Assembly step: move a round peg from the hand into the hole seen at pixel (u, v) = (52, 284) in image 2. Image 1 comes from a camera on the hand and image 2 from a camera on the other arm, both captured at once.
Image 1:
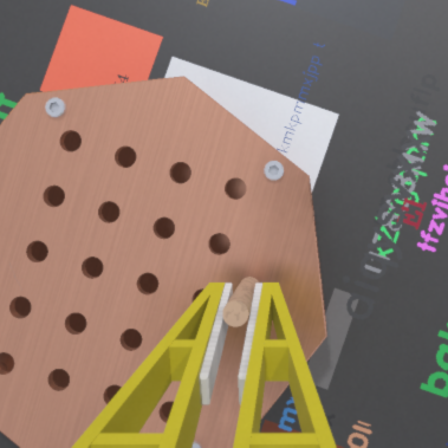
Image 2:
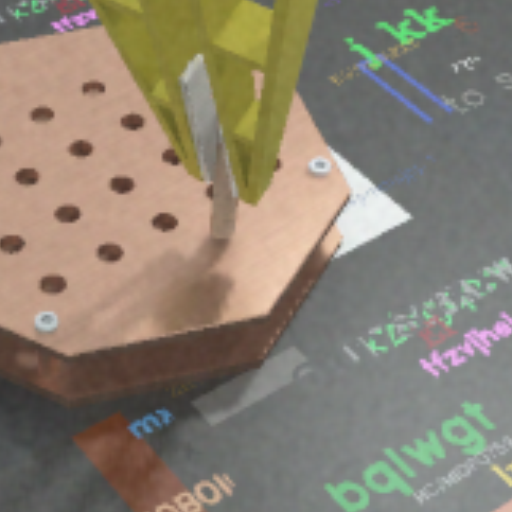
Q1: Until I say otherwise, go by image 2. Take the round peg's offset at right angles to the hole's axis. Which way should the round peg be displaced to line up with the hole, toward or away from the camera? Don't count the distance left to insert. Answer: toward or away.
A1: toward
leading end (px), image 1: (249, 287)
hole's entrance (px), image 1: (170, 412)
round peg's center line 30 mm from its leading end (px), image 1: (237, 309)
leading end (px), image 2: (222, 229)
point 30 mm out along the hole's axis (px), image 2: (49, 186)
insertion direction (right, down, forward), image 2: [0.03, 0.60, 0.80]
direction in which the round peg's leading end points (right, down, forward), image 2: [0.03, 0.59, 0.81]
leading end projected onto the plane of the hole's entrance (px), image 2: (221, 236)
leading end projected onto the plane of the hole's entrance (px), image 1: (250, 286)
